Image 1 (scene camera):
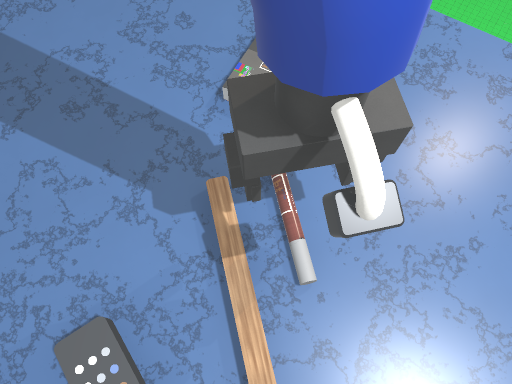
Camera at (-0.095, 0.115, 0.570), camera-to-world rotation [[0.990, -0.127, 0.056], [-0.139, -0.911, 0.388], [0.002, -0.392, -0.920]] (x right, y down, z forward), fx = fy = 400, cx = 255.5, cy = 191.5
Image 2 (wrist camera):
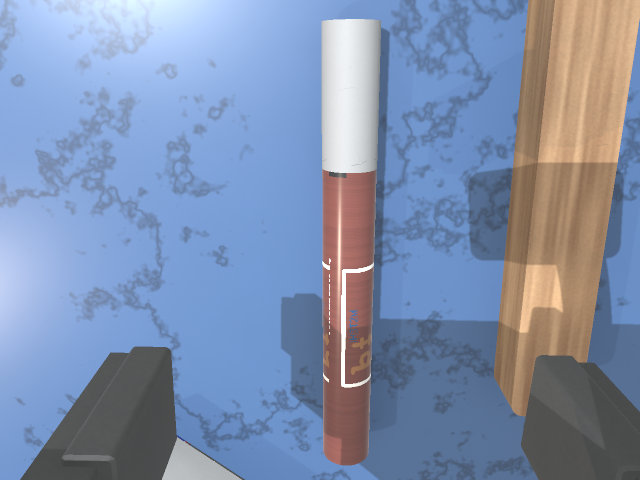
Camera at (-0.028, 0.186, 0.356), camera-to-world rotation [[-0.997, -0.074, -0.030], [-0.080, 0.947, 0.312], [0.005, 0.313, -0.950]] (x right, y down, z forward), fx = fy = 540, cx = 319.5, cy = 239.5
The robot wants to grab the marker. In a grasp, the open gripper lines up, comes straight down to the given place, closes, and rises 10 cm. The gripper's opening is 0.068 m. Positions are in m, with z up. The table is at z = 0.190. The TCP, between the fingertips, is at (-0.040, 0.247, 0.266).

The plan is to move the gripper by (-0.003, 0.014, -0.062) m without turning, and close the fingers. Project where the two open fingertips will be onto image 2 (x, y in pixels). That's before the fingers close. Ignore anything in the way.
(236, 315) and (454, 320)

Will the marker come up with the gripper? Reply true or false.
false

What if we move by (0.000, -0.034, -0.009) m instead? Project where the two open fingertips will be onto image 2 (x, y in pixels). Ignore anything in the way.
(185, 211) and (546, 220)

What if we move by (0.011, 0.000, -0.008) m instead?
(131, 367) and (459, 374)

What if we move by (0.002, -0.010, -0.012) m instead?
(179, 321) and (506, 328)
